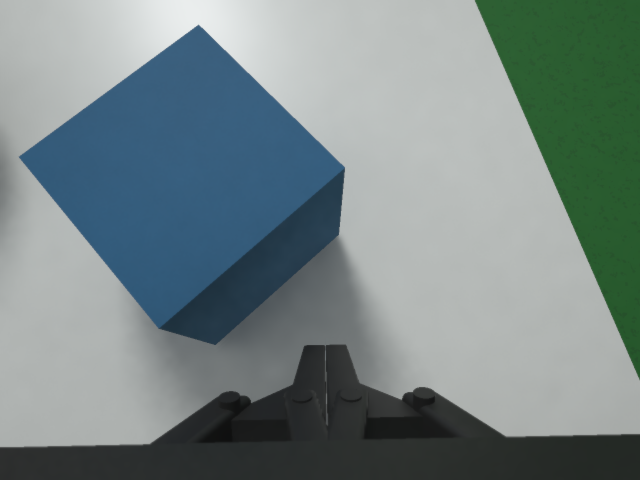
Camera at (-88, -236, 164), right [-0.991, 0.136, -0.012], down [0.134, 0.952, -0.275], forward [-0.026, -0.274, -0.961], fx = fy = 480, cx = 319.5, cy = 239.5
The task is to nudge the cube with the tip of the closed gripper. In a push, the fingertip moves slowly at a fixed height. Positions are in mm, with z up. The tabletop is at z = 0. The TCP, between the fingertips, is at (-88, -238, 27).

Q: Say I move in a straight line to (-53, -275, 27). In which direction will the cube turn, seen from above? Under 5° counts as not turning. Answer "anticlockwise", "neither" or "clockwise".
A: clockwise

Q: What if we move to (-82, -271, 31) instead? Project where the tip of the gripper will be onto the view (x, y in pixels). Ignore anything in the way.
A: (290, 253)

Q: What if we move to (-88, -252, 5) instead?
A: (320, 327)

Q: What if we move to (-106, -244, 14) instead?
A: (381, 341)

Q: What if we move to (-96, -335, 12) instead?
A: (310, 90)

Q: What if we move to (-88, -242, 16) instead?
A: (323, 355)

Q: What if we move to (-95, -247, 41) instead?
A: (349, 326)
